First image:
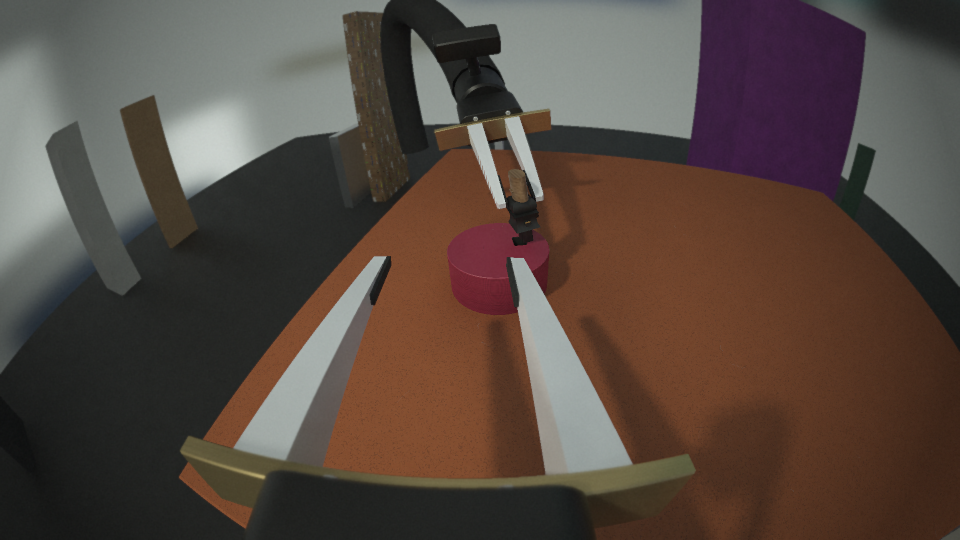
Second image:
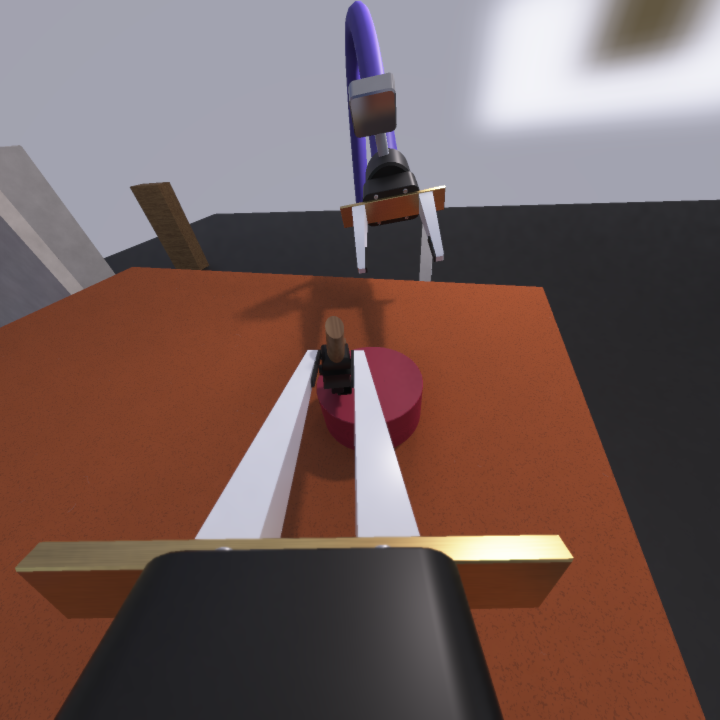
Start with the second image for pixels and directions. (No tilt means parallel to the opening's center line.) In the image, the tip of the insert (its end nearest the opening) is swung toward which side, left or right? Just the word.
left
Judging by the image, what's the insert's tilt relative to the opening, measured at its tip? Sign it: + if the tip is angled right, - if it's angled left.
-7°
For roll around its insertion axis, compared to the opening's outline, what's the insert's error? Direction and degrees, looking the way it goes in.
Counterclockwise 8°
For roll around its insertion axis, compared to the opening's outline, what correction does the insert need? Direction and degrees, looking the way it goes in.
Clockwise 8°
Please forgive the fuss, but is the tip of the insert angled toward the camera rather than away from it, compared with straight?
No
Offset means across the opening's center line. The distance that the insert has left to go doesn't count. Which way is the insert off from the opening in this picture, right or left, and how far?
Left, 5.6 mm
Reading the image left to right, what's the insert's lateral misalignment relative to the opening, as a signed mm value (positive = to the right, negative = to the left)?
-5.6 mm
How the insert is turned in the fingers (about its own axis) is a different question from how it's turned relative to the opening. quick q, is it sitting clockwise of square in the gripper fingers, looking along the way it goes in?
no
